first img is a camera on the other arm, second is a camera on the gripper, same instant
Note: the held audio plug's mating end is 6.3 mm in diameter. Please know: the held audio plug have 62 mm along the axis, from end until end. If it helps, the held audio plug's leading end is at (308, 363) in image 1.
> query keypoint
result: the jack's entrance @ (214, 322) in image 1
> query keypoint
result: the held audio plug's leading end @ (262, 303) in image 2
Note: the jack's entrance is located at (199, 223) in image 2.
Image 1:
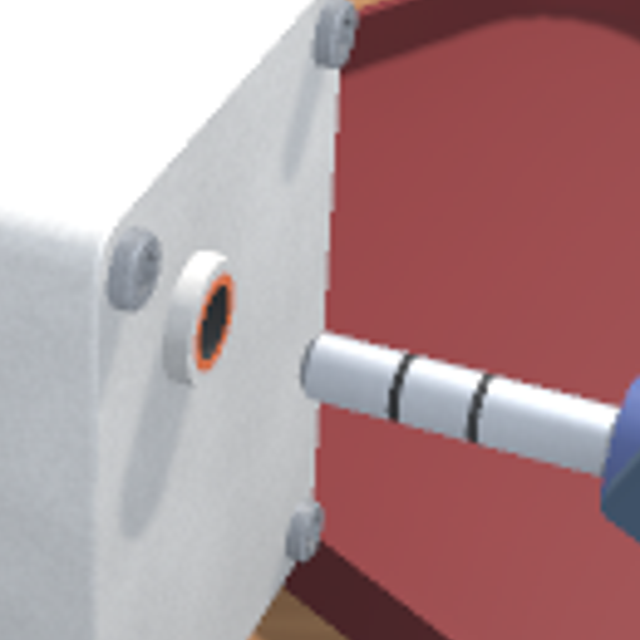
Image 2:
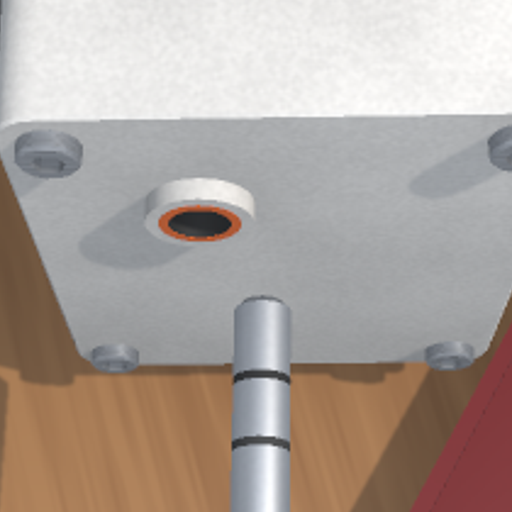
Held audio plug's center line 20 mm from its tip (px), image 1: (514, 417)
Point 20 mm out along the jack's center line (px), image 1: (426, 375)
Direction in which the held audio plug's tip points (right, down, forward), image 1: [-0.92, -0.25, 0.29]
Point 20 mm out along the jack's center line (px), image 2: (197, 397)
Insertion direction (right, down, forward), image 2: [0.01, -0.95, 0.32]
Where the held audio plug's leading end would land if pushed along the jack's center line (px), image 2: (262, 248)
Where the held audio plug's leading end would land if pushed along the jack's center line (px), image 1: (240, 346)
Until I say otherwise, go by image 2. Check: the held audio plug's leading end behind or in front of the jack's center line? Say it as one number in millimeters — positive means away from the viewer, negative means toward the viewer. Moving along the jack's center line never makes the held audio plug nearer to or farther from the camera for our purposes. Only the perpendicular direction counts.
6.4
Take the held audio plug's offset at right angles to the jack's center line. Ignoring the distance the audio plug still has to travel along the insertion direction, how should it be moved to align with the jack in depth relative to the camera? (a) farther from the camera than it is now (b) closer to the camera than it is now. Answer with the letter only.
b
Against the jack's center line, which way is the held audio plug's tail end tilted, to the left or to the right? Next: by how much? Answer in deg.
1.0 degrees left
